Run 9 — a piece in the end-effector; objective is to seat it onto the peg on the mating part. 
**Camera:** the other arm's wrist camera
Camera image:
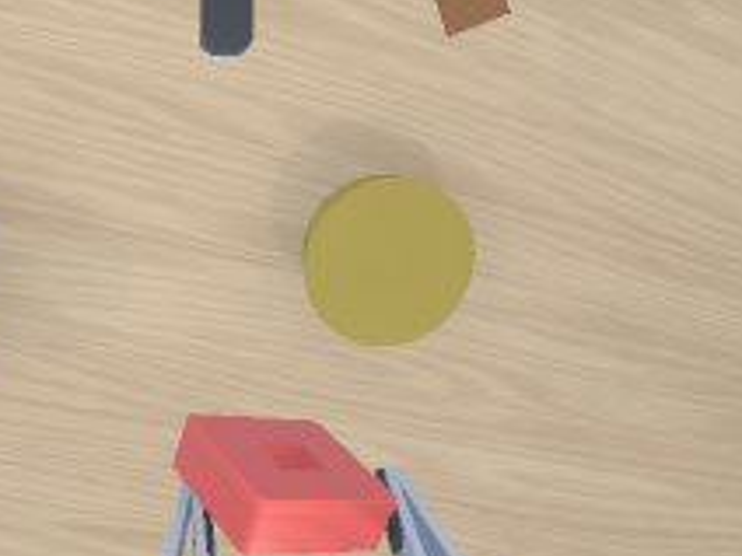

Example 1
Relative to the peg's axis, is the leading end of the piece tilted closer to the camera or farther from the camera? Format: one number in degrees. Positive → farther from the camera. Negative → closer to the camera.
-12
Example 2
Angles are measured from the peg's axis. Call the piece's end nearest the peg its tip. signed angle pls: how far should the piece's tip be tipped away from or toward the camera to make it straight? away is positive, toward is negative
+12°
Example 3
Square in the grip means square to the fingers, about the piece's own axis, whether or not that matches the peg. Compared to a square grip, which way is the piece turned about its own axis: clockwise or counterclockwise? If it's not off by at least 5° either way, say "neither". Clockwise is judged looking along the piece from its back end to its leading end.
Clockwise
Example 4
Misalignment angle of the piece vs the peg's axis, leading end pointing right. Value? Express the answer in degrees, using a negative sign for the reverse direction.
18
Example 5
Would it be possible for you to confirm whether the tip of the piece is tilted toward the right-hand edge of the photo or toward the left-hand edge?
It is tilted toward the right-hand edge.
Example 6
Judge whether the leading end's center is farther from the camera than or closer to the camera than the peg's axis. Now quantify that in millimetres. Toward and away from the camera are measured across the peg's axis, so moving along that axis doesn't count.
Hard to tell from this view: somewhere between 4.0 mm closer and 12.0 mm farther. I'd look again from closer, or from another side.
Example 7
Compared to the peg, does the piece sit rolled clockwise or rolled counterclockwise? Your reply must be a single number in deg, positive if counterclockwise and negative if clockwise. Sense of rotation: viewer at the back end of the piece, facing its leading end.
-24
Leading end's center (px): (291, 456)
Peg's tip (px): (226, 52)
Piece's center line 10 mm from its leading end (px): (275, 501)
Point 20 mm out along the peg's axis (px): (227, 159)
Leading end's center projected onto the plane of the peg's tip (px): (288, 50)
